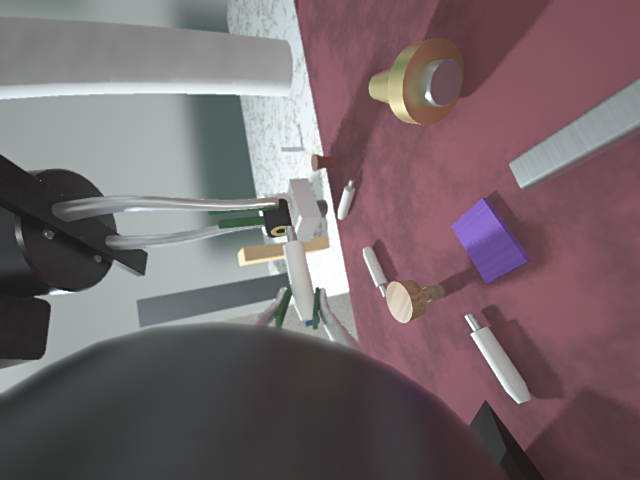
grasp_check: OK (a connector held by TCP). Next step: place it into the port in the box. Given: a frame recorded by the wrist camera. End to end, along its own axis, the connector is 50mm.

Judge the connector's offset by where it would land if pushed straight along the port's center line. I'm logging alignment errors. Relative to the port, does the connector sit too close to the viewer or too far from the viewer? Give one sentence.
It sits too close to the viewer.
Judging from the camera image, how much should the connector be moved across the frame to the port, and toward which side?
4.8 mm toward the left
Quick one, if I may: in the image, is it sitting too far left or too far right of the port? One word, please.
right
